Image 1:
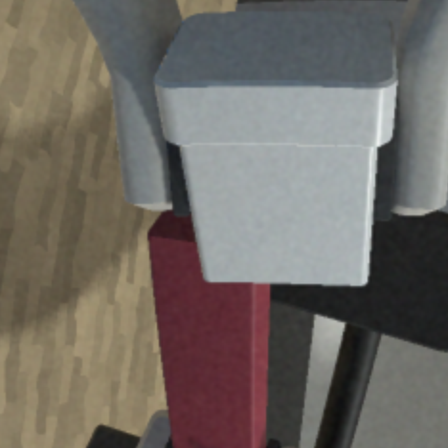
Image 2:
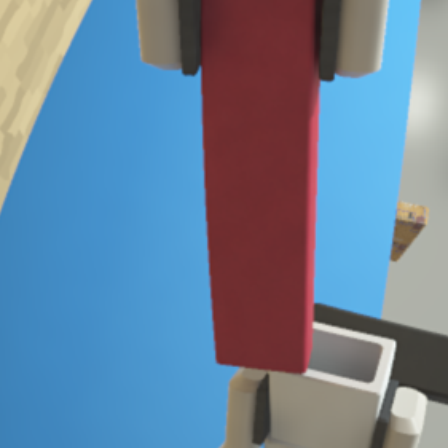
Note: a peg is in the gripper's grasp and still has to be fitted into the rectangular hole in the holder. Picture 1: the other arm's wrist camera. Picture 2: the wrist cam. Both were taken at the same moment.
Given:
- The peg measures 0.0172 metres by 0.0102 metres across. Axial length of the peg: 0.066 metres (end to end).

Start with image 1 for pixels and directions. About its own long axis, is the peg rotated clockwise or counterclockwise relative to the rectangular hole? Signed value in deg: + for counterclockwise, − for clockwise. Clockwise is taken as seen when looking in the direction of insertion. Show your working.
Across its tip, its midline runs from (157, 217) to (265, 233)
Matched to the rectangular hole, that would run from (155, 222) to (267, 228)
So it's rolled about 9° counterclockwise
So: +9

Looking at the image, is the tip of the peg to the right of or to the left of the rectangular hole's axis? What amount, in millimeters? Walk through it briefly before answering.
Tip at (210, 225), rectangular hole at (288, 245)
Gap along the axis ≈ 1.4 mm
Pushed straight in, it lands at (209, 218)
Its miss has a component of 75.7 px left
Scale that way ≈ 6.93 px/mm
Offset = 75.7 / 6.93 = 10.9 mm
So: 10.9 mm left

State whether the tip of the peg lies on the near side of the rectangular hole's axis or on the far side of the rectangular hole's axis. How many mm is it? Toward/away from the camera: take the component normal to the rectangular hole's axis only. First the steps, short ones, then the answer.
Image 1: tip at (210, 225), rectangular hole at (288, 245)
Image 2: tip at (265, 353), rectangular hole at (334, 353)
Let g be the gap along the axis, d the offset away from image 1's camera, and s the offset to the right in image 1
s ≈ -10.9 mm
In image 1 it looks -3.9 mm out along the axis: 0.72 g - 0.69 d - 0.06 s = -3.9
In image 2 it looks -13.1 mm across the axis (right is positive): -0.37 d + 0.93 s = -13.1
Solving: g = 1.3 mm, d = 8.0 mm
So: 8.0 mm to the far side

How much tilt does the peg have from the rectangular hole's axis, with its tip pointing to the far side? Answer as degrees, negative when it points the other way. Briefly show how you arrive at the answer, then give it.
Tip at (210, 225)
50 mm back along its center line: (219, 437)
If it were straight, that would be at (241, 404)
The difference has a component of 32.6 px to the near side
At about 4.16 px/mm, that's 32.6 / 4.16 = 7.8 mm
Its rear end leans asin(7.8 / 50) = 9° that way, so its tip points to the far side
So: +9

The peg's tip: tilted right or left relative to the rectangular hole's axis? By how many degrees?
6° right

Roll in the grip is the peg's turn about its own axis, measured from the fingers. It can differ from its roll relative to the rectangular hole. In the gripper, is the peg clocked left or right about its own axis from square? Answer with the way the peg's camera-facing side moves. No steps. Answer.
right
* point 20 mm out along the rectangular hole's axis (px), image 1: (293, 333)
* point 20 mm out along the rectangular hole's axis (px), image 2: (341, 274)
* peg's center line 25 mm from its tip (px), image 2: (262, 234)
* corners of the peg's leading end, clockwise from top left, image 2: (228, 333), (313, 343), (305, 374), (214, 363)
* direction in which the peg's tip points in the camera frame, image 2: [-0.03, 0.93, 0.37]
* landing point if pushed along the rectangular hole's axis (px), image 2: (265, 358)

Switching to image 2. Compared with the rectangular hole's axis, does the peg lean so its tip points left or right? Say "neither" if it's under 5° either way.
neither

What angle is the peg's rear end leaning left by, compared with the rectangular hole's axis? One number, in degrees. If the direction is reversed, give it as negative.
+1
